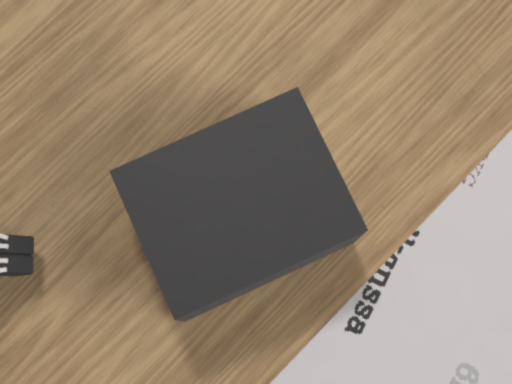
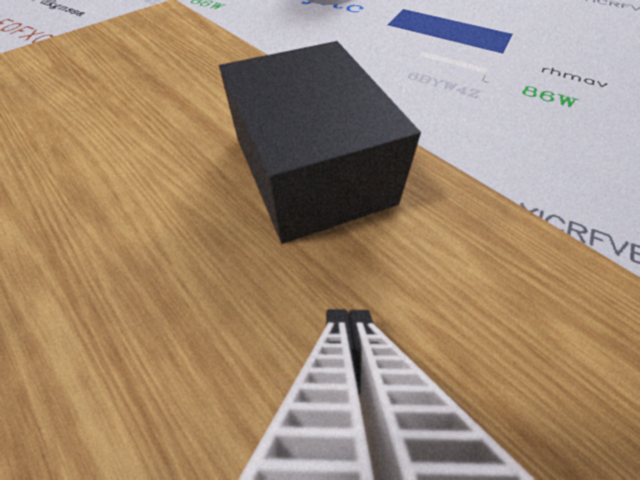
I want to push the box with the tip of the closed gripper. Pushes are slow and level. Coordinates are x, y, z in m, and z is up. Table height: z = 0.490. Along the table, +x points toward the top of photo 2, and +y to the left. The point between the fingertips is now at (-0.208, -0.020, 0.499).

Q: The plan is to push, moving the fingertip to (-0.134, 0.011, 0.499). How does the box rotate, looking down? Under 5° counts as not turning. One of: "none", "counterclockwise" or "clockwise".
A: clockwise

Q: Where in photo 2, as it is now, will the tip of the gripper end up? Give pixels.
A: (282, 189)

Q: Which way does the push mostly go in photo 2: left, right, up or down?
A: up

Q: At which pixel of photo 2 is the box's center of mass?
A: (311, 136)
